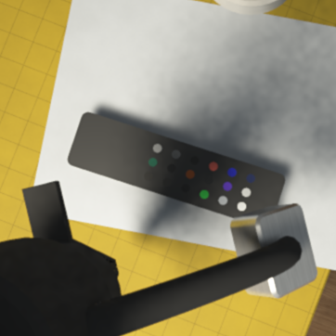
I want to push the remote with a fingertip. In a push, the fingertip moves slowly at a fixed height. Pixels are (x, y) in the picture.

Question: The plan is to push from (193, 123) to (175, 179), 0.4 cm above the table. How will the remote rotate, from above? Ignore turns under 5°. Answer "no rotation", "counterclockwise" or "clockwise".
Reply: no rotation
